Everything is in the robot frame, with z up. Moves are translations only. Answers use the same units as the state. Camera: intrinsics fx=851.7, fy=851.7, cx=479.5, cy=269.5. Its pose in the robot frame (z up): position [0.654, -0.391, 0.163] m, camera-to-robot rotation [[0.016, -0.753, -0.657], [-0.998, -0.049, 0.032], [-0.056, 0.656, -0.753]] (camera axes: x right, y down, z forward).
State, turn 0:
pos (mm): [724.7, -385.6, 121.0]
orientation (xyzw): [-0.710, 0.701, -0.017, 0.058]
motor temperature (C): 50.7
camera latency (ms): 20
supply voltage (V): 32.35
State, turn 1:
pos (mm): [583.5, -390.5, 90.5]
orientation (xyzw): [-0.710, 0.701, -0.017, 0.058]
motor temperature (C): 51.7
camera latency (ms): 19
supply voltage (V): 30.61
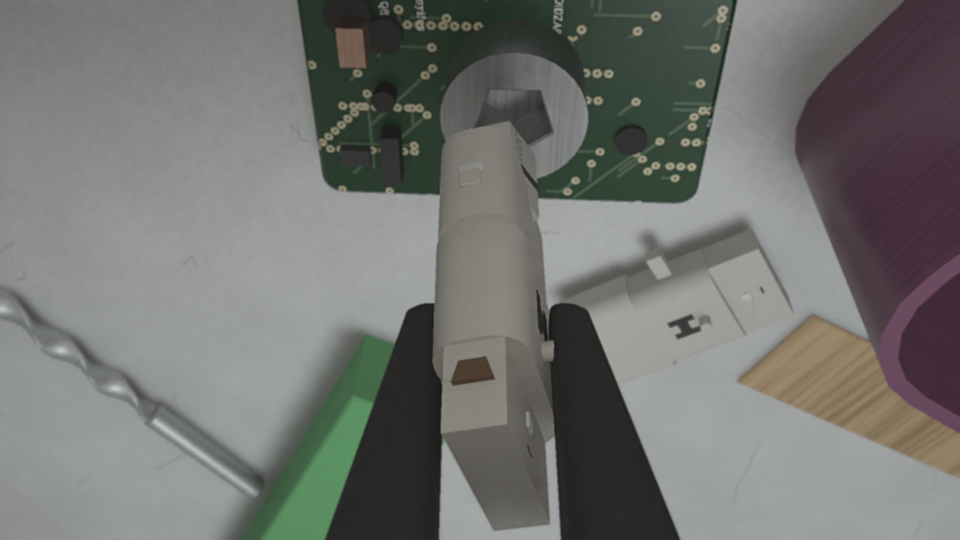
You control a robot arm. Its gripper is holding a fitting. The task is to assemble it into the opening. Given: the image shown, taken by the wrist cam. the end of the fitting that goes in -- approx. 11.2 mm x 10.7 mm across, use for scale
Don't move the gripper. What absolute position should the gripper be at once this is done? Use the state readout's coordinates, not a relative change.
[583.5, -390.5, 90.5]
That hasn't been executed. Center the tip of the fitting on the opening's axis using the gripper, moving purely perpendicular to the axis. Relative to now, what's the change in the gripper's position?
[-2.8, -2.6, 0.0]
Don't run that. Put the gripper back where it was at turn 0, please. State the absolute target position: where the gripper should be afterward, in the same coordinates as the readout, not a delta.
[724.7, -385.6, 121.0]
